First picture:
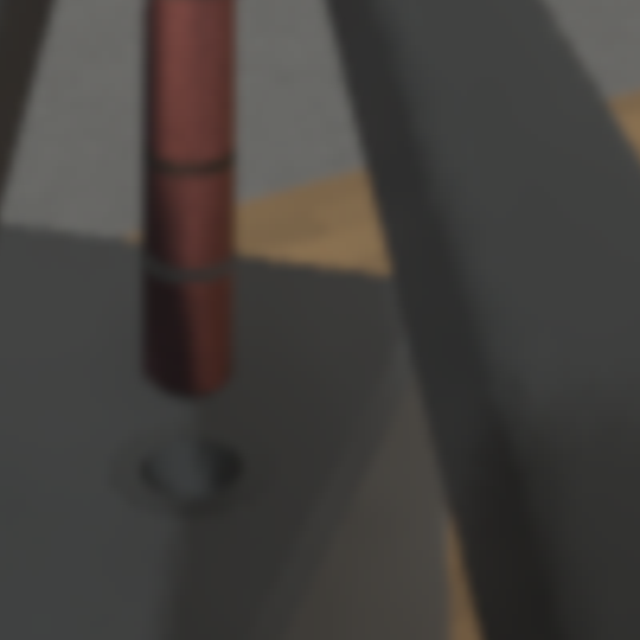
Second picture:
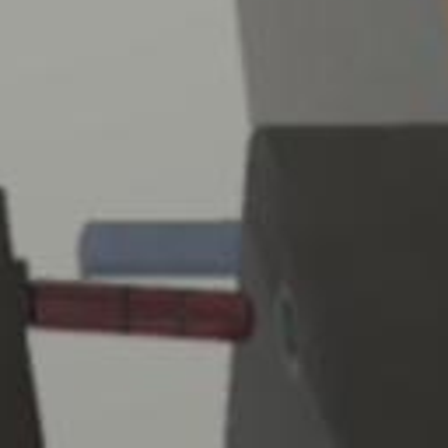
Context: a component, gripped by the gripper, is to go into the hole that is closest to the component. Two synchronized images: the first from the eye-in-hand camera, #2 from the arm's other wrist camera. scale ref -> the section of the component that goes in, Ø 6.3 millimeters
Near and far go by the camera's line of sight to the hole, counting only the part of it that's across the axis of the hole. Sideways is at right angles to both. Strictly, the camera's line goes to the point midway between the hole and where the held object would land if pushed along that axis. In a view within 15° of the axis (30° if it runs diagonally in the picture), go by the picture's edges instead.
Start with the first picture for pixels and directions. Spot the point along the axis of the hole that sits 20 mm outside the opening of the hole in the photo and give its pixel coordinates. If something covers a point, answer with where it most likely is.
[173, 191]
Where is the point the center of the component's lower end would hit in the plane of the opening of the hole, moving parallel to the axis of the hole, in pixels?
[190, 441]
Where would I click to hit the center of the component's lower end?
[187, 381]
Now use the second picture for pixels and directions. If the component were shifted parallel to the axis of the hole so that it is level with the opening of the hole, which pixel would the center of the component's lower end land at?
[283, 316]
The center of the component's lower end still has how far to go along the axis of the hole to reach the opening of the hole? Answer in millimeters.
4 mm
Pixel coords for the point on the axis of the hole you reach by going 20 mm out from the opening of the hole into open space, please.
[137, 330]
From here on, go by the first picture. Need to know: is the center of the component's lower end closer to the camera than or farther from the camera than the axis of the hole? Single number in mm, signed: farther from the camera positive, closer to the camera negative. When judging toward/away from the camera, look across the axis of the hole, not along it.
3
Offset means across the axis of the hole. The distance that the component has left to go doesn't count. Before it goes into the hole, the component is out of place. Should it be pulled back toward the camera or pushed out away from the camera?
Pulled back
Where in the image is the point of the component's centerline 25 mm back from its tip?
[190, 36]
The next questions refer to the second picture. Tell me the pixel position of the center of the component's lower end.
[250, 317]
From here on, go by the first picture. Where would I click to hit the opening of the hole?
[191, 468]
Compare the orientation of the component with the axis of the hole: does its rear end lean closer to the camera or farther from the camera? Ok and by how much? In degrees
0°
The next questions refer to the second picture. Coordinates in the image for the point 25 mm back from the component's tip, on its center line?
[63, 306]
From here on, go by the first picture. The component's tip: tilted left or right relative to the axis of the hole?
left
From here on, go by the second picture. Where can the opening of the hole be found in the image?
[289, 329]
